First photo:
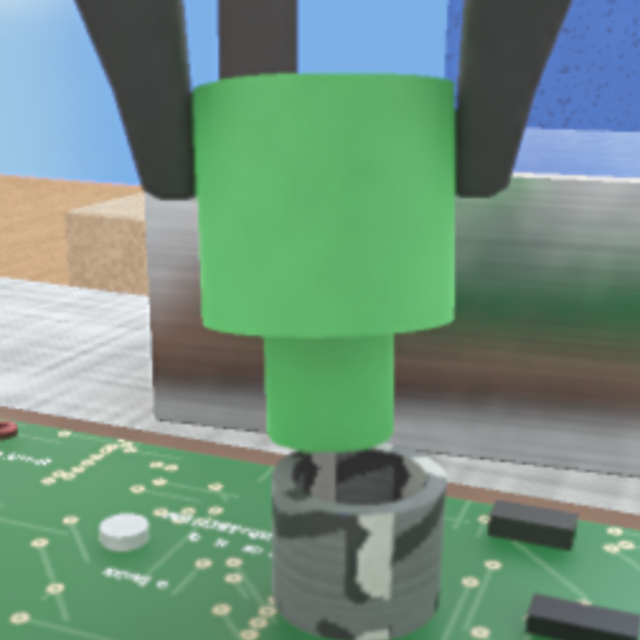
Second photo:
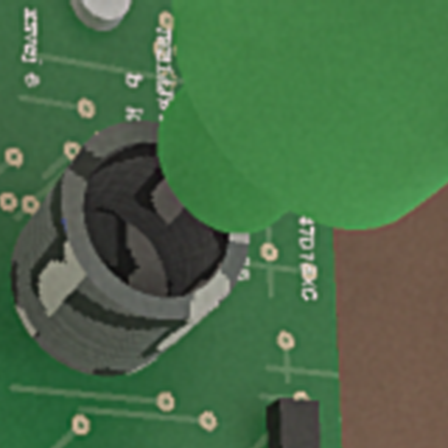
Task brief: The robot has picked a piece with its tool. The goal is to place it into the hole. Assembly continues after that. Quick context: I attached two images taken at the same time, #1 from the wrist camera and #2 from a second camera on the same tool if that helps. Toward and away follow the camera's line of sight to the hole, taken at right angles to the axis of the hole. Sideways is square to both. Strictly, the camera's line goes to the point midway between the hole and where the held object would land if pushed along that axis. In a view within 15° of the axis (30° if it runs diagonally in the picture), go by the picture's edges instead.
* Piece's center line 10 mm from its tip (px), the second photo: (294, 91)
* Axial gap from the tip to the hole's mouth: 1.1 mm
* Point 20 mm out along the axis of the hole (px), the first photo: (365, 275)
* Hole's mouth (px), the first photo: (359, 474)
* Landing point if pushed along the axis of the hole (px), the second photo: (214, 170)
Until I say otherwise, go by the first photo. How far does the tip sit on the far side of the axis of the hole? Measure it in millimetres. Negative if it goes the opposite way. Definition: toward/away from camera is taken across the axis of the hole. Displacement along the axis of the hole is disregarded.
+6.9
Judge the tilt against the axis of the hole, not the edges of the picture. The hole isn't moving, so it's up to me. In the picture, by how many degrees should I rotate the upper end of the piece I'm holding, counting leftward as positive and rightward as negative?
-2°
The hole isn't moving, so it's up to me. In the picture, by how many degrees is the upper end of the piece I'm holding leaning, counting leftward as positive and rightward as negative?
2°
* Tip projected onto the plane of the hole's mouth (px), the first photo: (330, 446)
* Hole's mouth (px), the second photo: (157, 219)
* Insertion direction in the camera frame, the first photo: [-0.01, 0.94, 0.33]
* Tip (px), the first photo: (330, 436)
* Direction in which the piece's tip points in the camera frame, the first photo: [0.02, 0.98, 0.19]
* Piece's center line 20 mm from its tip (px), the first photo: (326, 243)
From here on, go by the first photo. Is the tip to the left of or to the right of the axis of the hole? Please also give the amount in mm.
Left, 3.0 mm
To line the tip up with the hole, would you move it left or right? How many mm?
Right, 3.0 mm
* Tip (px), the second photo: (221, 164)
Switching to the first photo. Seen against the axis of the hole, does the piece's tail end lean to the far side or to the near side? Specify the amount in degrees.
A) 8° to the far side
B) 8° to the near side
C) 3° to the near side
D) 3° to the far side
A
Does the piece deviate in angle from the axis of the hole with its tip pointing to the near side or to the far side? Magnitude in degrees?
Near side, 8°
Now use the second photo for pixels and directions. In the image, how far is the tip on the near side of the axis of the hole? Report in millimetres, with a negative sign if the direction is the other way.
-7.5
